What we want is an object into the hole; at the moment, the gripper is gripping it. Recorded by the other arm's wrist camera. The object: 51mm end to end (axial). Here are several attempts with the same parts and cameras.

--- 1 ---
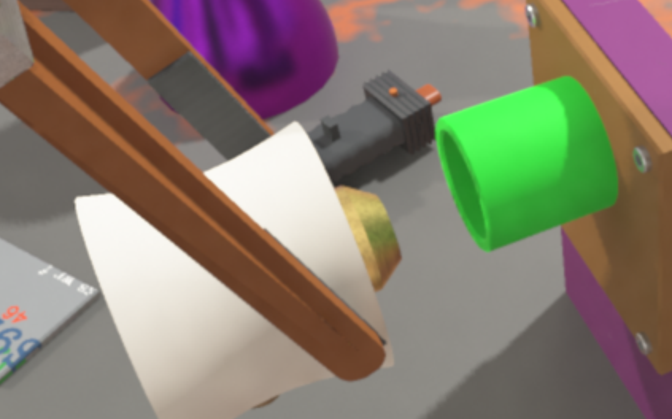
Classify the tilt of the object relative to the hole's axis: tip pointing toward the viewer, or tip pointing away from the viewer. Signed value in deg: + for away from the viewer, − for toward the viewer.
-0.2
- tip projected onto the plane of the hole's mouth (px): (459,202)

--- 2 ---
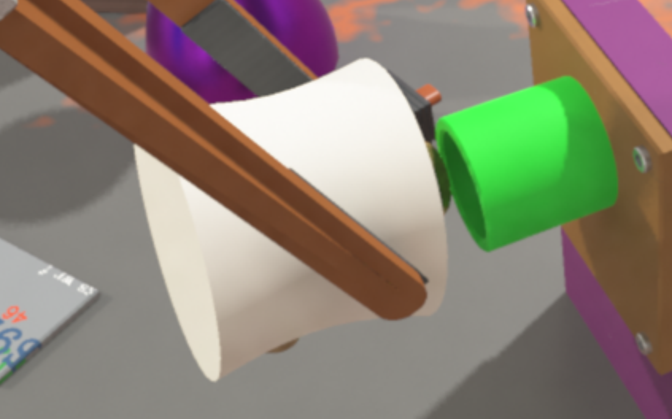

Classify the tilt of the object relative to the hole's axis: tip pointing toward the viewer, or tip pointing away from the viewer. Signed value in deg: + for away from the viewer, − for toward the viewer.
9.8
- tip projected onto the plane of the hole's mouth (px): (451,172)

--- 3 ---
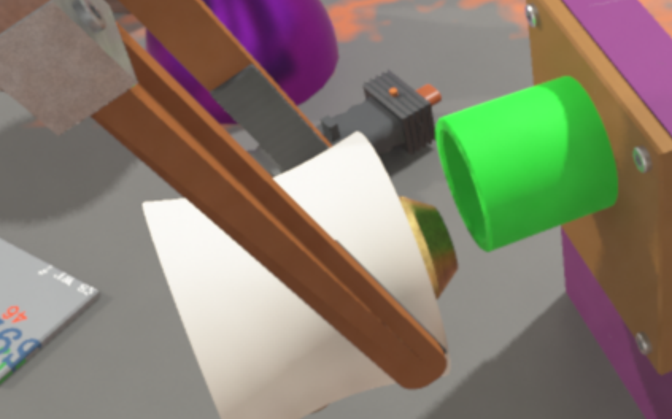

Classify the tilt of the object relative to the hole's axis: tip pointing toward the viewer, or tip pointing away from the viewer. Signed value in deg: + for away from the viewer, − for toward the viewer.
0.0
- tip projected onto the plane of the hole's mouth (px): (469,229)

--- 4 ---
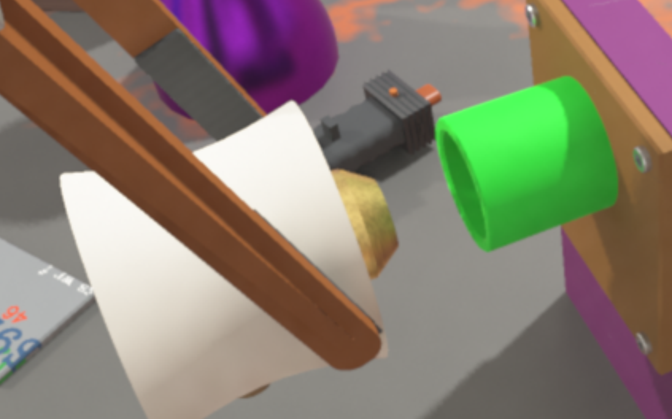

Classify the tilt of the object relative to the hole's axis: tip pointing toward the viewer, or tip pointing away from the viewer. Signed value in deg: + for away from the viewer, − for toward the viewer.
0.0
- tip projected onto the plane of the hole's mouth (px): (462,186)

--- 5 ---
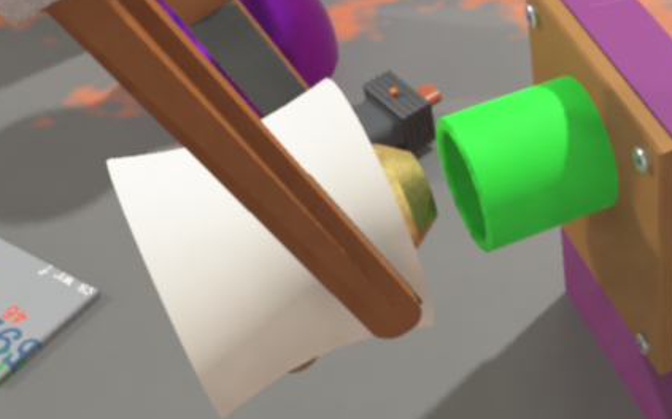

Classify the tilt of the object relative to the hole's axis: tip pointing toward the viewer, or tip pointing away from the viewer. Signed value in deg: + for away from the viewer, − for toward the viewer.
-0.3
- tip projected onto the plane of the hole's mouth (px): (455,173)

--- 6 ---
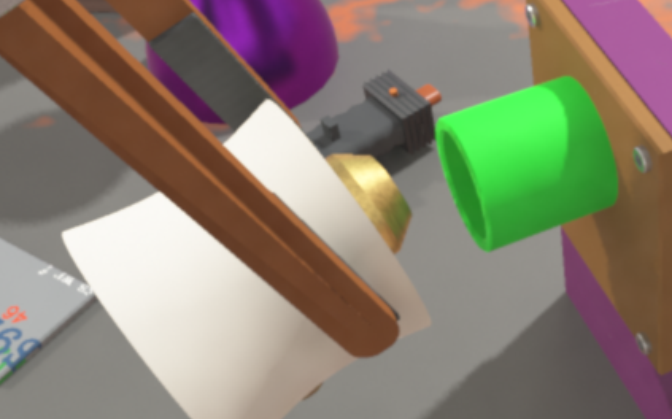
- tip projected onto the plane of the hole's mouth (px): (458,162)

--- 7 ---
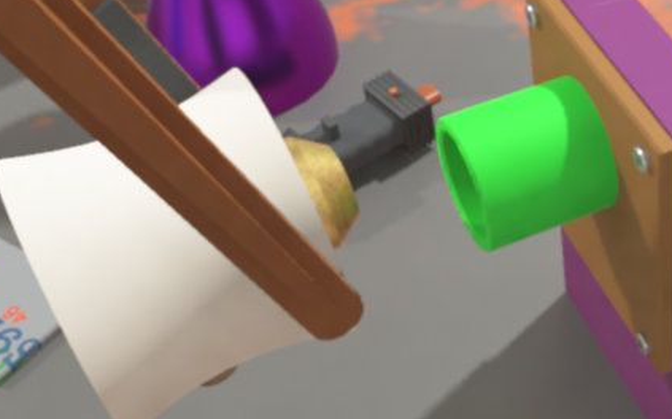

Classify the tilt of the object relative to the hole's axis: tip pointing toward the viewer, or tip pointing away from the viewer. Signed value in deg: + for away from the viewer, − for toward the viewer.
1.9
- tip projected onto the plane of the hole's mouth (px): (455,141)

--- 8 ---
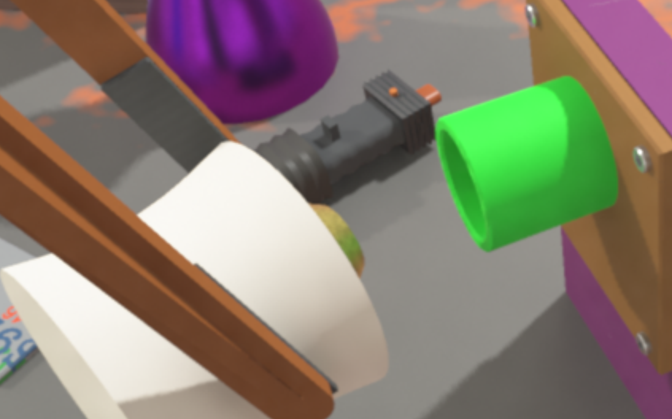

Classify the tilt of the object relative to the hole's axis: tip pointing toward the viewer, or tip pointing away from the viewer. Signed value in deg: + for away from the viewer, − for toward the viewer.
13.1
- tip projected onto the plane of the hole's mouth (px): (468,191)
